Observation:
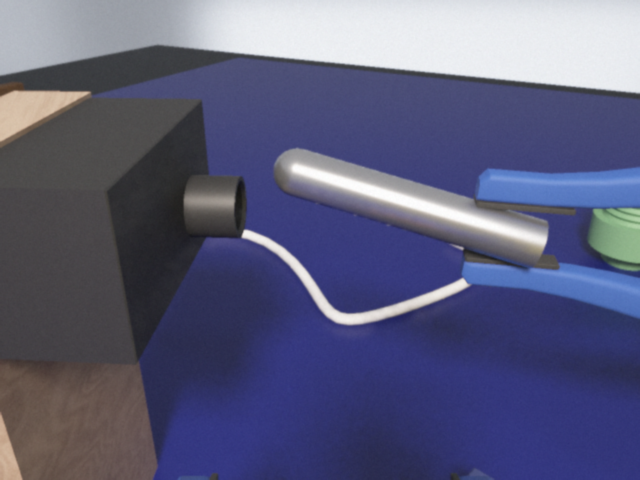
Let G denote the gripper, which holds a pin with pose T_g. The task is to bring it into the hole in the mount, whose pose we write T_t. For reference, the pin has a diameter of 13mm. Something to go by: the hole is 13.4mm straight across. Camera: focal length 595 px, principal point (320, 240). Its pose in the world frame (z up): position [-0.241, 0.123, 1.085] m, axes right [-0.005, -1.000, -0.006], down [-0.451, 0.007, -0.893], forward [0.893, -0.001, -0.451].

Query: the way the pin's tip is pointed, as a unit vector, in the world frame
[0.21, 0.95, 0.23]
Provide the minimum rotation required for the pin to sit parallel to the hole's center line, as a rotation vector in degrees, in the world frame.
[-13, 1, 8]
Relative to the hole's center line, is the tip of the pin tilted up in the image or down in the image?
Up
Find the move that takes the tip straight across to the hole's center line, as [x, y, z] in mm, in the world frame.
[0.5, 0.0, -12.7]
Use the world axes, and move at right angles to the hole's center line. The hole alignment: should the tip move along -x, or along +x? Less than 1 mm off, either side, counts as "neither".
neither
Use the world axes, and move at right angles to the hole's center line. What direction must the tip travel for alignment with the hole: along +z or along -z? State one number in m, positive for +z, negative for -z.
-0.013
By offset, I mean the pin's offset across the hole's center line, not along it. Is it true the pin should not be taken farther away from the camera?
No
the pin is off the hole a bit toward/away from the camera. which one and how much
toward, 5 mm
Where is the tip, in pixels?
(274, 166)
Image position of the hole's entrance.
(240, 207)
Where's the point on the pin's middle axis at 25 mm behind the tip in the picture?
(362, 192)
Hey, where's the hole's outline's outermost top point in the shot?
(241, 183)
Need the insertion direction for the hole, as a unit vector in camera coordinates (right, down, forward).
[-1.00, -0.03, 0.07]
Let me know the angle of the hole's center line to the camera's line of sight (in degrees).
78
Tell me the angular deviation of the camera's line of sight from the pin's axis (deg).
79
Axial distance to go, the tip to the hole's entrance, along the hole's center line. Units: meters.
0.010 m
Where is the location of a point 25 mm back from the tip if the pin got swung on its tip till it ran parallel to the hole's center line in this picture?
(366, 168)
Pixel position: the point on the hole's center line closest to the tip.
(277, 208)
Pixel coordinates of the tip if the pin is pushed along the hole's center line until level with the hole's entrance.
(237, 165)
